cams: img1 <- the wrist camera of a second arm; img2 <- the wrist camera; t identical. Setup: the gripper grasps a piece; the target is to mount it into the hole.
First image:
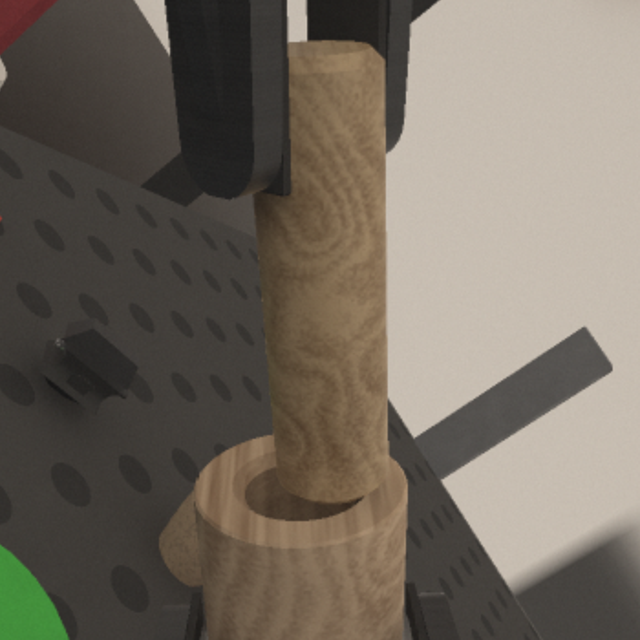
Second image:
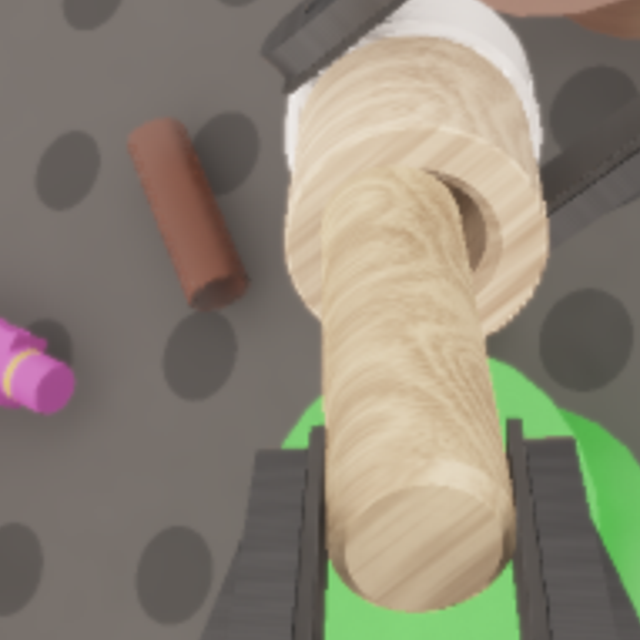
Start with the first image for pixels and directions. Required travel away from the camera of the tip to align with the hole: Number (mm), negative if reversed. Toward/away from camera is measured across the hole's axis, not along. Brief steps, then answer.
The first image: tip at (333, 477), hole at (300, 481)
The second image: tip at (390, 221), hole at (417, 245)
Let g be the gap along the axis, d the offset away from the first image's camera, and s the offset to the right in the first image
s ≈ 4.4 mm
In the first image it looks 0.4 mm out along the axis: 0.85 g + 0.53 d - 0.01 s = 0.4
In the second image it looks -2.9 mm across the axis (right is positive): -0.78 d - 0.63 s = -2.9
Solving: g = 0.4 mm, d = 0.2 mm
Answer: -0.2
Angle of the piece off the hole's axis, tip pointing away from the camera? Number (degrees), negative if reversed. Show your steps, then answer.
Tip at (333, 477)
50 mm back along its center line: (314, 92)
If it were straight, that would be at (328, 89)
The difference has a component of 2.3 px towards the camera
At about 1.24 px/mm, that's 2.3 / 1.24 = 1.9 mm
Its tail end leans asin(1.9 / 50) = 2° that way, so its tip points away from the camera
Answer: 2
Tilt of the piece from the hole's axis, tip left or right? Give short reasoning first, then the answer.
Tip at (333, 477)
50 mm back along its center line: (314, 92)
If it were straight, that would be at (328, 89)
The difference has a component of 13.8 px left
At about 9.22 px/mm, that's 13.8 / 9.22 = 1.5 mm
Its tail end leans asin(1.5 / 50) = 2° that way, so its tip points right
Answer: Right
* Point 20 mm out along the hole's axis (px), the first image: (296, 347)
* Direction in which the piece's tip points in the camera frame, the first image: [0.03, 0.86, 0.51]
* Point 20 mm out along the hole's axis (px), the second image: (421, 343)
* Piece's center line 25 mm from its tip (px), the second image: (403, 345)
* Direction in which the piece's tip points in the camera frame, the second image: [-0.12, -0.41, 0.90]
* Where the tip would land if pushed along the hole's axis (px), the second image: (390, 219)
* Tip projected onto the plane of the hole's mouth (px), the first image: (333, 480)
